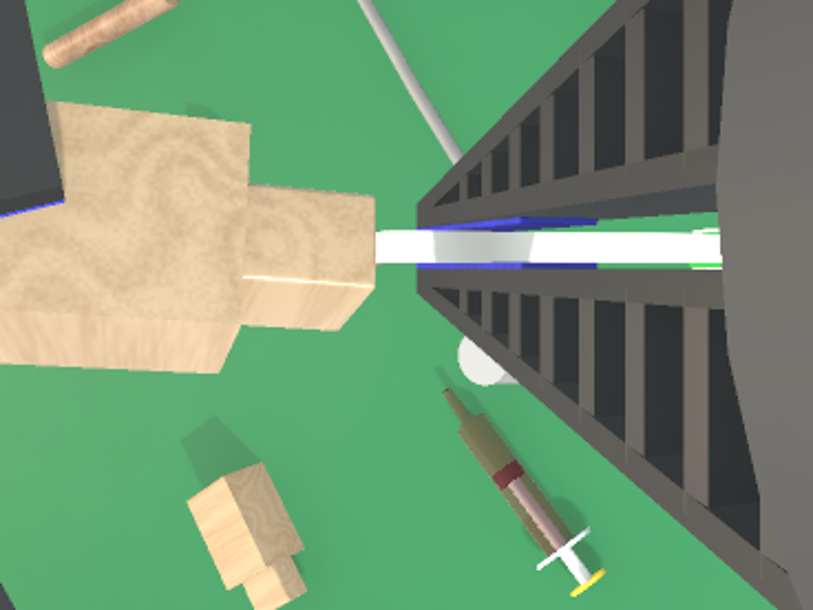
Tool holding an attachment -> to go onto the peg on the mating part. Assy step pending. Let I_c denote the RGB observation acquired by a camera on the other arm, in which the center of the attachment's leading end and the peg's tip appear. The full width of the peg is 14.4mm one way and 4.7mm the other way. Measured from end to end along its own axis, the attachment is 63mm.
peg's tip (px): (369, 247)
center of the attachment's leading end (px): (356, 267)
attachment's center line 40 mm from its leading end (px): (66, 244)
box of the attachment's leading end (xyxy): [338, 193, 376, 332]
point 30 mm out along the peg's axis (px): (168, 246)
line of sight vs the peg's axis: 77°
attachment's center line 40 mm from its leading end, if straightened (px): (65, 267)
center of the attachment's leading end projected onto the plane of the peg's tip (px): (379, 267)
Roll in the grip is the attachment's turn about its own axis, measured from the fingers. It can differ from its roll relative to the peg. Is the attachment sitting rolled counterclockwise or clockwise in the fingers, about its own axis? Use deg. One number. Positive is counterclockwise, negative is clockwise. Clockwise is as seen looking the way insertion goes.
-2
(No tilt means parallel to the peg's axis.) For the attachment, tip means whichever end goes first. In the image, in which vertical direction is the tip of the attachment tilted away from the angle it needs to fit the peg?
Down
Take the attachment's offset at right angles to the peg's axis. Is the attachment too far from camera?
No
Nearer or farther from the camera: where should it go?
farther
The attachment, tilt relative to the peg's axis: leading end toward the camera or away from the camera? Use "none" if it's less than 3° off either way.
none
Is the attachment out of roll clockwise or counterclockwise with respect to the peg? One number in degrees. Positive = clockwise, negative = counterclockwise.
-18
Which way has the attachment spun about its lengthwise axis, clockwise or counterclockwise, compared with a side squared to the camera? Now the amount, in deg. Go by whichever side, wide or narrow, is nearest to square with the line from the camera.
counterclockwise, 19°
